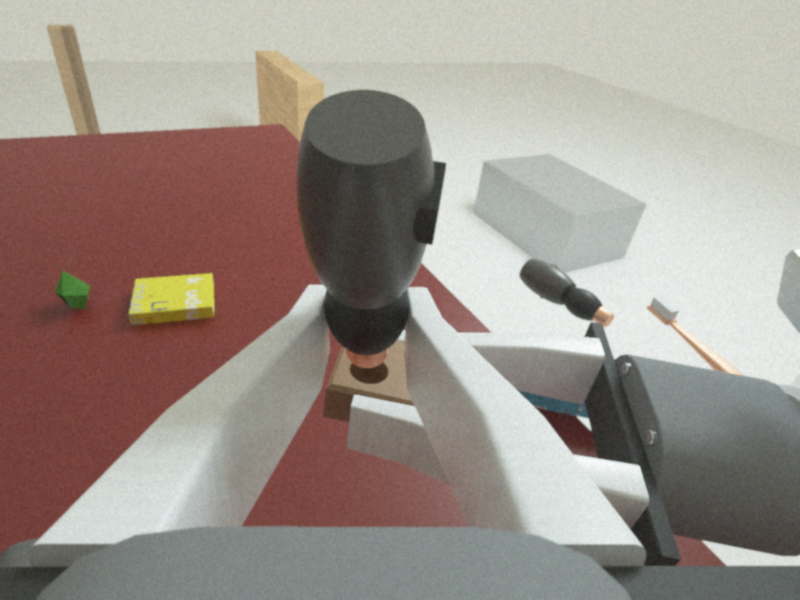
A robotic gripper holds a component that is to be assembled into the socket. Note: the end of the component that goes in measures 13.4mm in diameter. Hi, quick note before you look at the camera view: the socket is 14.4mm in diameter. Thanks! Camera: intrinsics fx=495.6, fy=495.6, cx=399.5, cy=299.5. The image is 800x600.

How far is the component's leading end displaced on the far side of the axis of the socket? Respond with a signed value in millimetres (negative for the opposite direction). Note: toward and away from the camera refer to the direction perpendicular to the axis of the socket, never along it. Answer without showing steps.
-13.7
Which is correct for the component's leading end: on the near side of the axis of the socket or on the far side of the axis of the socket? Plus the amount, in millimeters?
near side, 13.7 mm
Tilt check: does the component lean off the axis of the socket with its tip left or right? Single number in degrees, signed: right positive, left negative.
5
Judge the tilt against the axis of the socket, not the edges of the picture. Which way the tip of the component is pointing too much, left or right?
It points too much to the right.
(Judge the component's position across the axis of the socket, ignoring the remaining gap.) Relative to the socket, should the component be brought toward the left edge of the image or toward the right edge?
It should be brought toward the right edge.
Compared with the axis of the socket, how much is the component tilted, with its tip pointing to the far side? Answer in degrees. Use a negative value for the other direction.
20
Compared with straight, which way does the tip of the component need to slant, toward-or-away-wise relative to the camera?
Toward the camera
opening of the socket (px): [369, 369]
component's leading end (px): [367, 351]
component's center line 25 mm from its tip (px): [366, 308]
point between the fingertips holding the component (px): [367, 321]
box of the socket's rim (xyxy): [349, 356, 388, 384]
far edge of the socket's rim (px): [371, 356]
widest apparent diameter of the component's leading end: 37 px
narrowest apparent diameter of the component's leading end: 32 px
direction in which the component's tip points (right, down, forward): [-0.05, 0.57, 0.82]
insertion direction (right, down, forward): [-0.16, 0.80, 0.57]
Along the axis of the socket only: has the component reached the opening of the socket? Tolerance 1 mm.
no
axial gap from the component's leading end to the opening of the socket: 20.7 mm
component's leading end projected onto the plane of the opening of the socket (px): [359, 396]
